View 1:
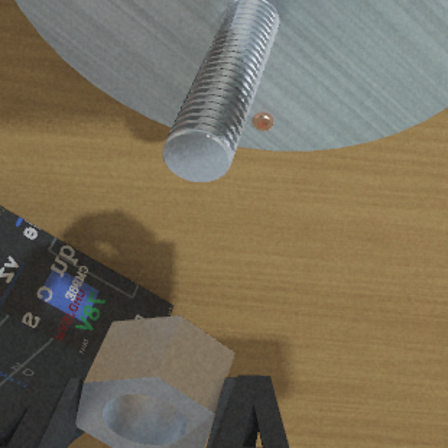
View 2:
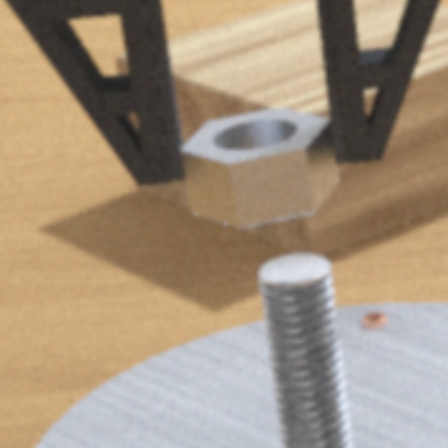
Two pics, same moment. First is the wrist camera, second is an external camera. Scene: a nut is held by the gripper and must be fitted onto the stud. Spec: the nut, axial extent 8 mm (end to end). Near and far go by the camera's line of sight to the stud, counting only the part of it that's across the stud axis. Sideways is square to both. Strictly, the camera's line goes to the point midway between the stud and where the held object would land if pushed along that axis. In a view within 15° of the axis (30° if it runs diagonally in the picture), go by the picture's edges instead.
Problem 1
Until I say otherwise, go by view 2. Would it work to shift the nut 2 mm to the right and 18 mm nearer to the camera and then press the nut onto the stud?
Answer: Not yet. That move goes the wrong way. Swing the nut's back end 2° to the right, pivoting on its leading end. Shift the nut 2 mm to the right and 18 mm further from the camera. Then slide it straight on.
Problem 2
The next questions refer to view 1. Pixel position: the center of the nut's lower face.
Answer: (169, 356)
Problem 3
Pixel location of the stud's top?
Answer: (196, 158)
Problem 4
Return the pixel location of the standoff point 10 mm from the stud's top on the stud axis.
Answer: (174, 212)
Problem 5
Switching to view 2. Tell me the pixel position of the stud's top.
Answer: (294, 267)
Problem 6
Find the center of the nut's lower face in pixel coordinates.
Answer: (266, 198)
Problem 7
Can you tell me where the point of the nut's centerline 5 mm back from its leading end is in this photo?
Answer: (260, 161)
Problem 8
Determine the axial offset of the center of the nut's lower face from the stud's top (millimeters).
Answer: 18 mm
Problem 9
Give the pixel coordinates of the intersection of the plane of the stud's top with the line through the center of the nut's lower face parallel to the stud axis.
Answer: (283, 327)
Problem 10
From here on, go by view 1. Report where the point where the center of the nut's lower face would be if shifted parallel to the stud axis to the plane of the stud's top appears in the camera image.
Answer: (205, 250)
